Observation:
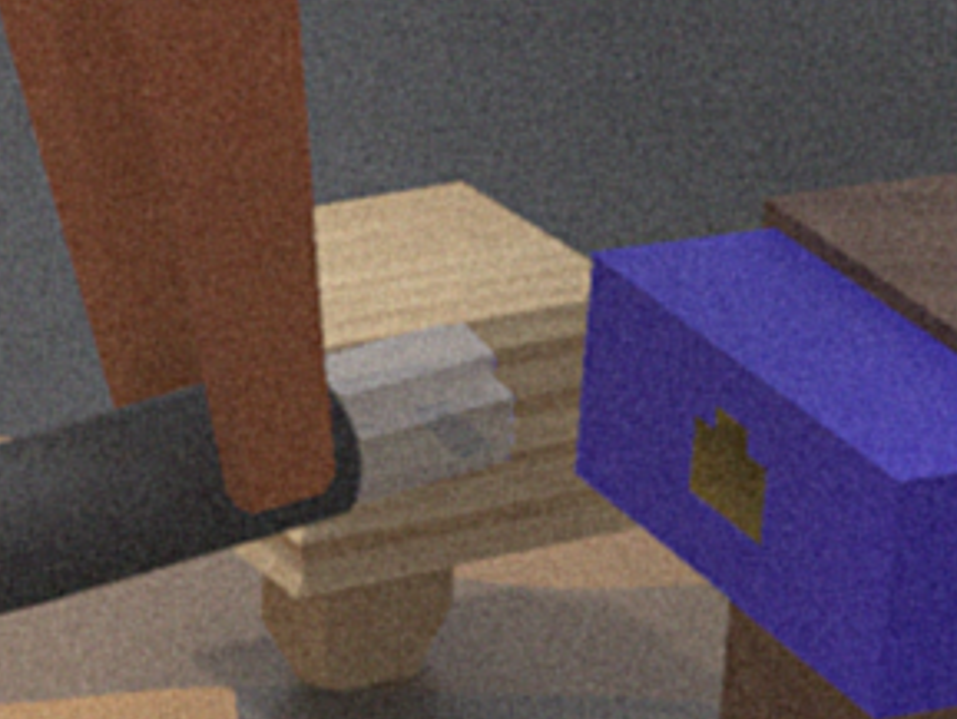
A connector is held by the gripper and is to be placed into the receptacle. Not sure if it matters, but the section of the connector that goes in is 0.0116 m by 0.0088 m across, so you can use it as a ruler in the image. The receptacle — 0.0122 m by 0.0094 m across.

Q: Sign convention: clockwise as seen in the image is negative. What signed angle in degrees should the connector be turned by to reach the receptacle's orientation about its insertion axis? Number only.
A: 10
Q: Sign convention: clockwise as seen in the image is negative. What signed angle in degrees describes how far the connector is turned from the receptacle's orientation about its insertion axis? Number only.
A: -10
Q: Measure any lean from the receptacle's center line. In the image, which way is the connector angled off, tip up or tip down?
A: Tip up
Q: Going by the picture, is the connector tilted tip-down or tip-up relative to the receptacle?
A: tip-up
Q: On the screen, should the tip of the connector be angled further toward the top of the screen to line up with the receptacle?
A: No
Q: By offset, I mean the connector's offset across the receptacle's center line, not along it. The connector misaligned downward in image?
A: No
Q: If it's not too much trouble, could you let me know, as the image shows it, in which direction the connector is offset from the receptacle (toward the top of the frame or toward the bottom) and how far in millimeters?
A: Toward the top of the frame, 10 mm
